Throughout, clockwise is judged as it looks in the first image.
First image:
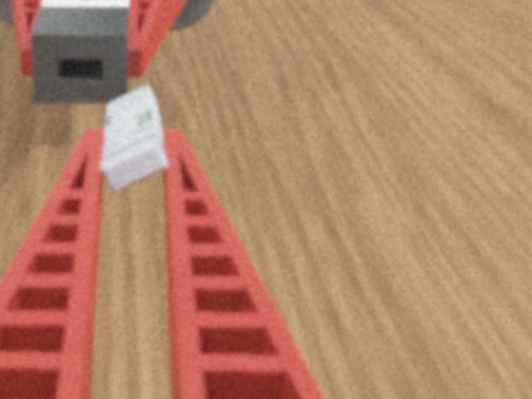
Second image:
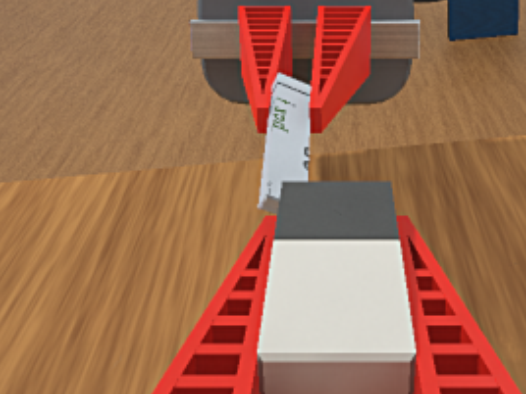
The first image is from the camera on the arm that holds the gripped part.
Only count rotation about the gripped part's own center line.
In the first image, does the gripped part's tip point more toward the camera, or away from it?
Away

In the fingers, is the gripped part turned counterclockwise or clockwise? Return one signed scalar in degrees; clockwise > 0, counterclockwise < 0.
-26

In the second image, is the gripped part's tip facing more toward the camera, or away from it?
Toward

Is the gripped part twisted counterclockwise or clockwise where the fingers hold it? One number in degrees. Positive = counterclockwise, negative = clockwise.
26
